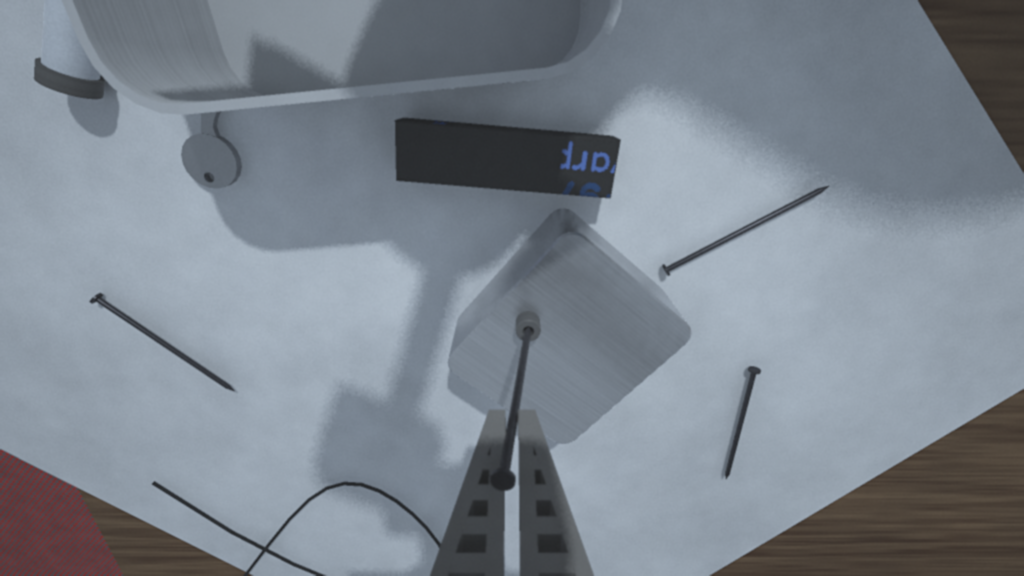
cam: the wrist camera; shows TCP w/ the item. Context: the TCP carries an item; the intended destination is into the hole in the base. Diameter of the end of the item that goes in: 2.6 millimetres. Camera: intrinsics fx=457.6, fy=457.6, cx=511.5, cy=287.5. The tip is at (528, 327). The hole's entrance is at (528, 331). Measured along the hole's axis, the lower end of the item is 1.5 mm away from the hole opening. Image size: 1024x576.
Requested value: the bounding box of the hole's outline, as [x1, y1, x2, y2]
[522, 326, 534, 336]
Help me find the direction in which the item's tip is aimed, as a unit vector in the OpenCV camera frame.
[0.11, -0.40, 0.91]
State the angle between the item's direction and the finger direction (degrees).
17 degrees
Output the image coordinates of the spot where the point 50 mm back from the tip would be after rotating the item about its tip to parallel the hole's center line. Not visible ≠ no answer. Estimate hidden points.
(535, 423)
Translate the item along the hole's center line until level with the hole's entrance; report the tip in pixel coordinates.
(528, 325)
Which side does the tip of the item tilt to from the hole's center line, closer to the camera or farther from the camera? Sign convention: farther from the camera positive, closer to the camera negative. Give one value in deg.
1
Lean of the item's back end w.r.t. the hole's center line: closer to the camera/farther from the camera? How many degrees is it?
Closer, 1 degree
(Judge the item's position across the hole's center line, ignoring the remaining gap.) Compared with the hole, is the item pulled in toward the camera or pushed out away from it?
Pulled in
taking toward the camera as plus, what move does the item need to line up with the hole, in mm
-2.5 mm
